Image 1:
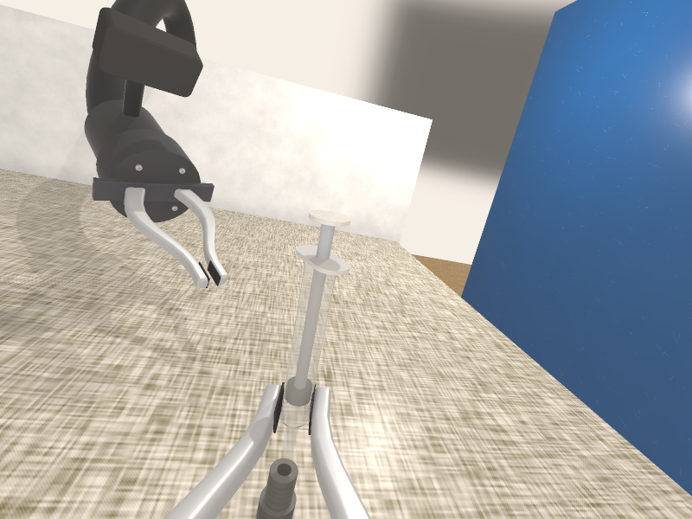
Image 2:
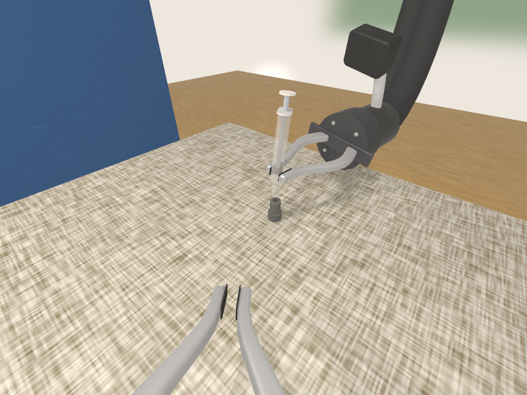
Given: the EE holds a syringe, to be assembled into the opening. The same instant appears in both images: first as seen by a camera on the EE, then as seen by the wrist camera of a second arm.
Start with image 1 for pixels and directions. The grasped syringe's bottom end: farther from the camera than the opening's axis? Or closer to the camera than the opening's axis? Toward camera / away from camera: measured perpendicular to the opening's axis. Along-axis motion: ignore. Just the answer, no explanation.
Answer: Farther

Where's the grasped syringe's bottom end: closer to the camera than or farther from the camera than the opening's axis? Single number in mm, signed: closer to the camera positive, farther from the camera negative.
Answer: -3.0

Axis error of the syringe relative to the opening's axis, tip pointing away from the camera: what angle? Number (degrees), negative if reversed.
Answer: 5

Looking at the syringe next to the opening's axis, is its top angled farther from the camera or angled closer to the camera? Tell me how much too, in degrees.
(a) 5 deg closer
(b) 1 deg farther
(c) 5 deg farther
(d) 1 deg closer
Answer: a
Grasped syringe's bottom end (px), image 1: x=288, y=449
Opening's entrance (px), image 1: x=284, y=469
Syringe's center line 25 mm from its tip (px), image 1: x=296, y=405
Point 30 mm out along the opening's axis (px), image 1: x=296, y=413
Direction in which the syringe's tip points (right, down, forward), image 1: [-0.19, 0.92, 0.34]
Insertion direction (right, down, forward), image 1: [-0.21, 0.94, 0.26]
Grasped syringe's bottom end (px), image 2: x=273, y=195
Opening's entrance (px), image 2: x=275, y=200
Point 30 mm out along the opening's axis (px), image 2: x=276, y=177
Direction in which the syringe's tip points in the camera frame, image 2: [-0.09, 0.81, 0.58]
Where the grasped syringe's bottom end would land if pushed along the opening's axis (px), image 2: x=273, y=201
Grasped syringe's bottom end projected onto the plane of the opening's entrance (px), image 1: x=285, y=463
